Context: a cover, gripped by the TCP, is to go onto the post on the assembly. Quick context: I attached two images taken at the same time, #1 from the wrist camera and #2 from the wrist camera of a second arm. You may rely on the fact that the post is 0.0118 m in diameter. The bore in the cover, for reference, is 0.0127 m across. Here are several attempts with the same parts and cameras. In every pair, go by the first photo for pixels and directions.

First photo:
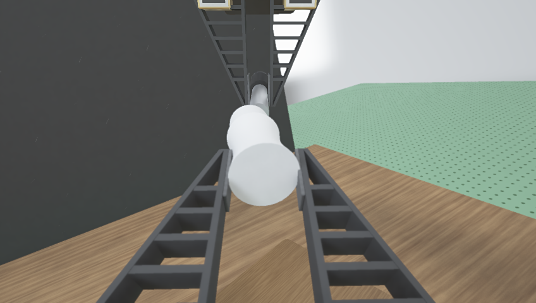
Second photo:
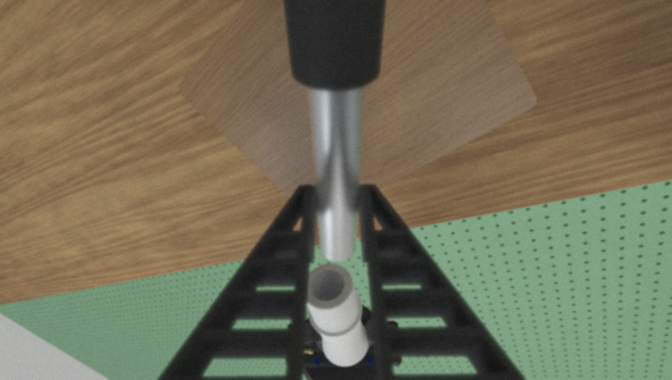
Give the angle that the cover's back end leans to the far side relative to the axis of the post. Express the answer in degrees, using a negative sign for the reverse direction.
-1.4

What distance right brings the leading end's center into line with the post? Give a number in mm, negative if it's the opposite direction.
4.2

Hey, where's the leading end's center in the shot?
[249, 124]

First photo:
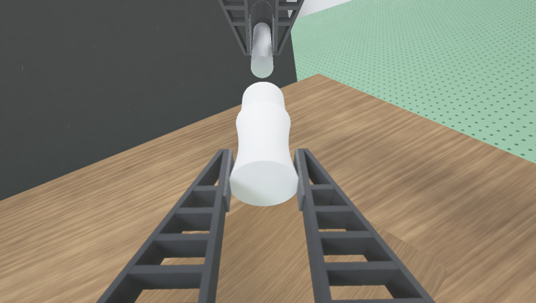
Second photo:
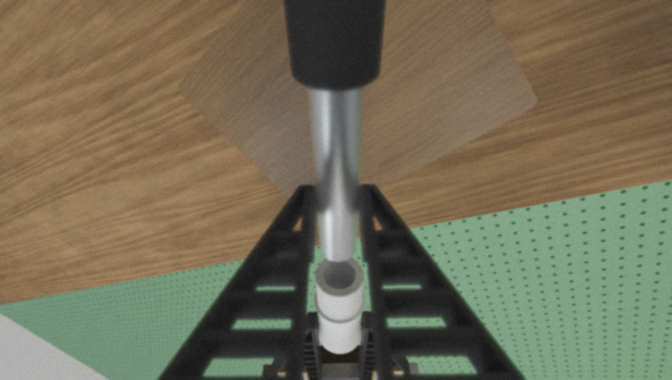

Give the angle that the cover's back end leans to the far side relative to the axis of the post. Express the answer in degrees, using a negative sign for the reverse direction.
0.0

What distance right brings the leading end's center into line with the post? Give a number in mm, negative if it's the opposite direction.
-0.5

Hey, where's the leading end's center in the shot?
[263, 100]

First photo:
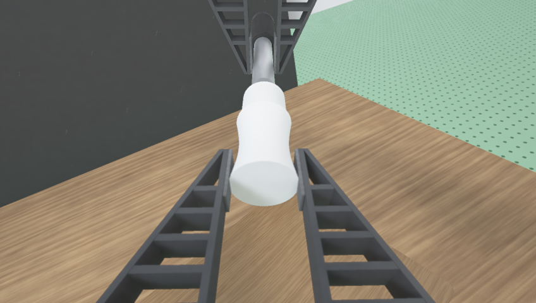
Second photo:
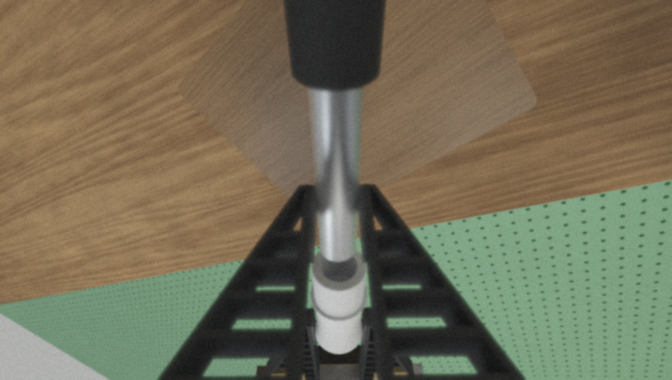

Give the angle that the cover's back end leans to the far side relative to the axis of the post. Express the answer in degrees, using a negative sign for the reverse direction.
0.3

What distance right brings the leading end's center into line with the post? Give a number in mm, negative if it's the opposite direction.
-0.3

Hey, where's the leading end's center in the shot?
[264, 100]

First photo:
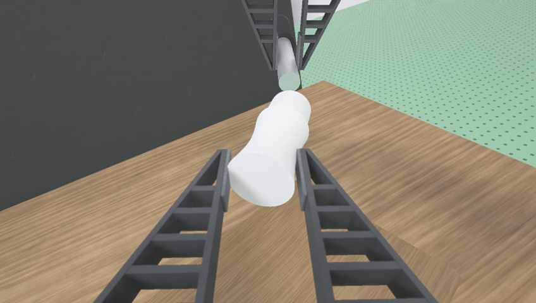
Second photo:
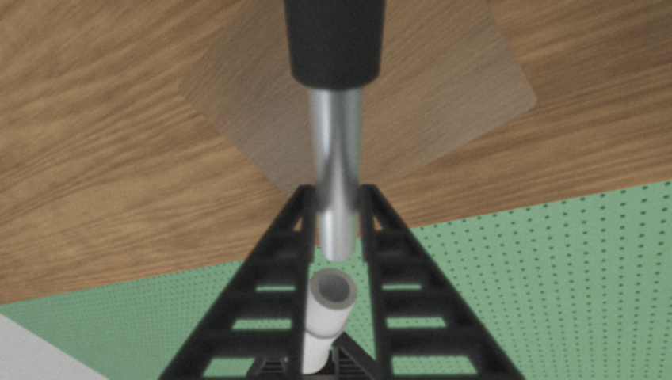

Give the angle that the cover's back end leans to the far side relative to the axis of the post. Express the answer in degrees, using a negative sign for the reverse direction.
-8.4

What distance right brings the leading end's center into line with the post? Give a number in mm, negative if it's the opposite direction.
1.8

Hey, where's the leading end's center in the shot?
[290, 109]
